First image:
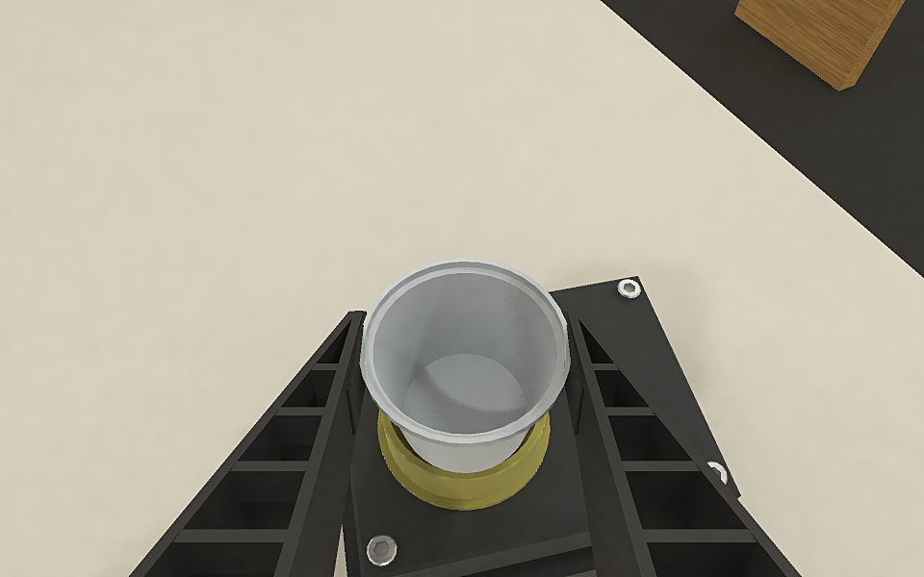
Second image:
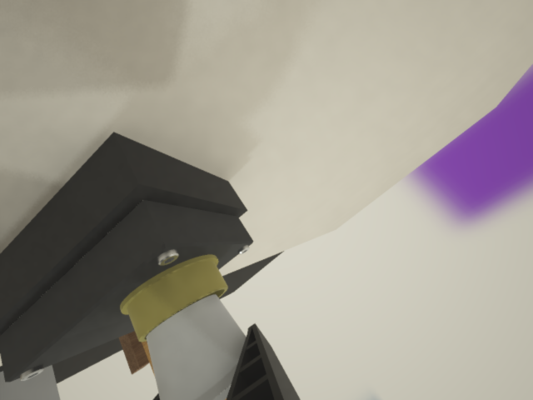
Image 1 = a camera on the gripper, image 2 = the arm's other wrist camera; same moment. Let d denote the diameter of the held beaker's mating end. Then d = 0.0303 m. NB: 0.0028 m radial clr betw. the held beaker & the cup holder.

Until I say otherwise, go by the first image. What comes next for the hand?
Move the held beaker 3.1 mm to the far side. Then push it straight in.
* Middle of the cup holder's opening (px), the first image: [463, 397]
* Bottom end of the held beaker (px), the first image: [465, 408]
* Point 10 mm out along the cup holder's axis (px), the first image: [463, 377]
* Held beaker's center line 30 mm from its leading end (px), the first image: [465, 344]
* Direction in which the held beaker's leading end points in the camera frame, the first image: [0.00, 0.58, 0.81]
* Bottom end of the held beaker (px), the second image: [183, 315]
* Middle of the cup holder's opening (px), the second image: [187, 313]
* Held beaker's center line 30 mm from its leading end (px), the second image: [217, 388]
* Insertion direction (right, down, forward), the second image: [-0.54, -0.77, 0.34]
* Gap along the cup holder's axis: 0.2 mm
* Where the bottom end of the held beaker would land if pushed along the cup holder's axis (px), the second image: [183, 314]
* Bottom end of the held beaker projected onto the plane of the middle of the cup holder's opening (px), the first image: [465, 409]
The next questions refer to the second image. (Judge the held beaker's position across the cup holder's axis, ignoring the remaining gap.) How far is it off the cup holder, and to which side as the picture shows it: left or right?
1.7 mm to the left
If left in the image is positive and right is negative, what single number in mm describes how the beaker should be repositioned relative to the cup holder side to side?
-1.7 mm
